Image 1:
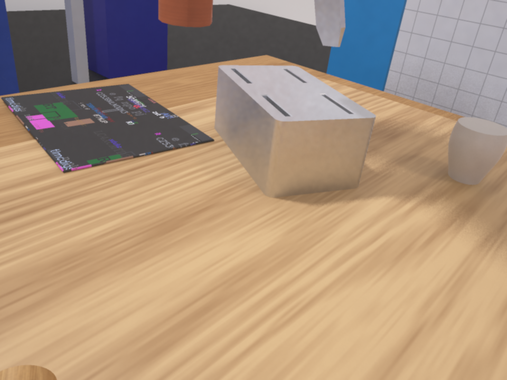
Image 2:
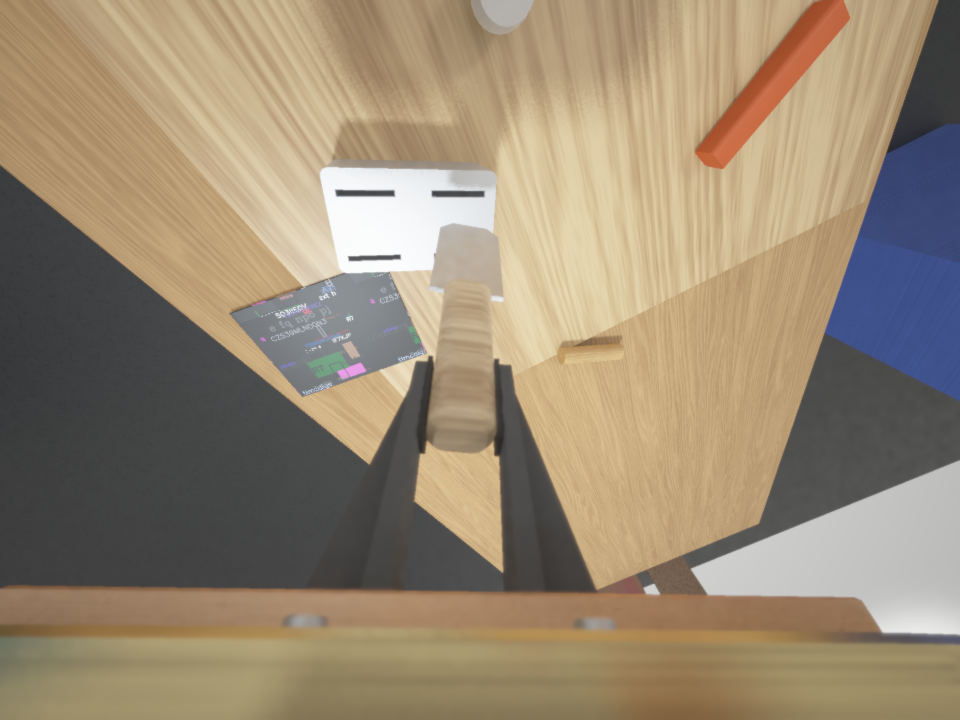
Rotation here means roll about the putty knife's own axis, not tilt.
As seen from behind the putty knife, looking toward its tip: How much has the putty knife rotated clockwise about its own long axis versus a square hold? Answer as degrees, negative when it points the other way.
7
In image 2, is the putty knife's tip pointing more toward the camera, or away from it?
away
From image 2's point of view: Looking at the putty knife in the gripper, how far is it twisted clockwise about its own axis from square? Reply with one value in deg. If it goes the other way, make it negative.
7
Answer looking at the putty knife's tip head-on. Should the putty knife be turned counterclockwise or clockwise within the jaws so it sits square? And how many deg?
clockwise, 7 deg
